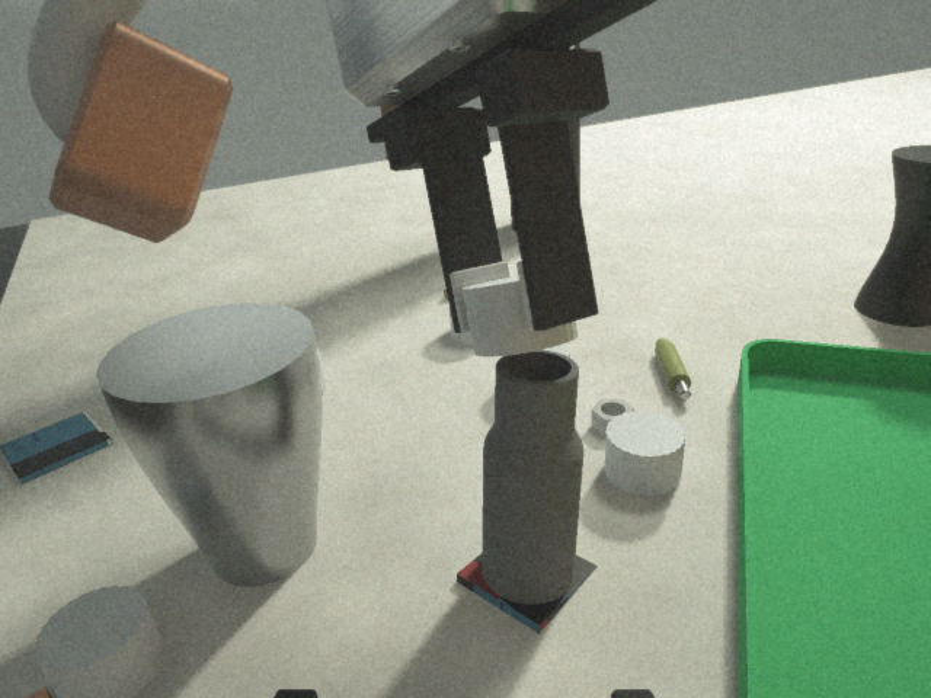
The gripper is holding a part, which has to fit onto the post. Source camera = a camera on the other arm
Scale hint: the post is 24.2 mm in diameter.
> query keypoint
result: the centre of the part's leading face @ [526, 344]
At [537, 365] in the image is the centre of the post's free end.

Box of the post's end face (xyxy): [497, 349, 577, 384]
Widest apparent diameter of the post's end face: 80 px
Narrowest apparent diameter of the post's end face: 34 px
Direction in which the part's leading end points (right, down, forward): [0.19, 0.97, 0.13]
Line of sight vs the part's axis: 82°
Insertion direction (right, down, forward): [0.00, 0.91, 0.41]
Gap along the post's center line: 7 mm
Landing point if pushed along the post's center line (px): [525, 366]
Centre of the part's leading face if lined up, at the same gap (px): [538, 343]
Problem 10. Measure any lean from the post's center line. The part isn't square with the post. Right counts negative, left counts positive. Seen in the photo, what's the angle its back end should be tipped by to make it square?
-13°
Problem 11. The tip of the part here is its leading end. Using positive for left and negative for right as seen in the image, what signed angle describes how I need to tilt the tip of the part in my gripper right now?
13°
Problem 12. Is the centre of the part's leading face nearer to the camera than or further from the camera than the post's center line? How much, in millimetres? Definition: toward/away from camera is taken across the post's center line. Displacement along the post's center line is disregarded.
Nearer, 1 mm
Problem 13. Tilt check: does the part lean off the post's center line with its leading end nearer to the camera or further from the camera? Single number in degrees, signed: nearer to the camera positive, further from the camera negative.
+15
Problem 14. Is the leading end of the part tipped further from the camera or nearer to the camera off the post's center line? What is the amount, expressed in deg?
Nearer, 15°
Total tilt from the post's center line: 20°
